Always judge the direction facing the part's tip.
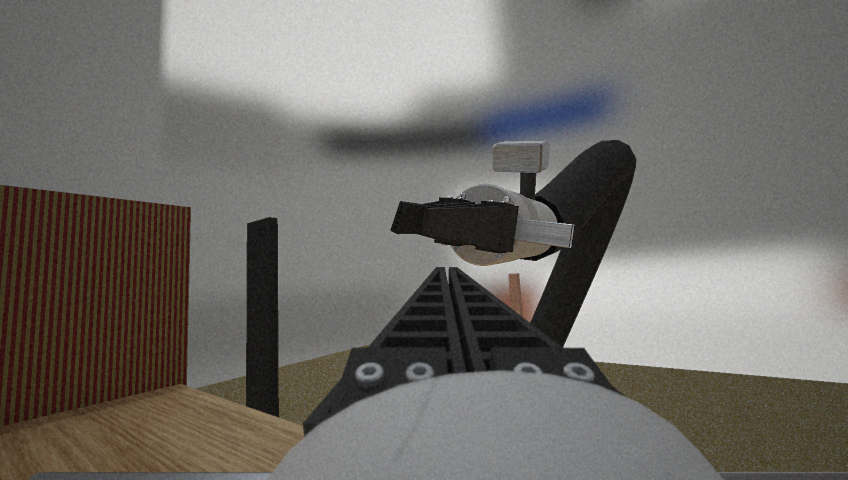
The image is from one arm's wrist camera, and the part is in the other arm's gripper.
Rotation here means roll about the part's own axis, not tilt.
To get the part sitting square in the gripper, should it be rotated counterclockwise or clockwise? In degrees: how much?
Counterclockwise, 15 degrees
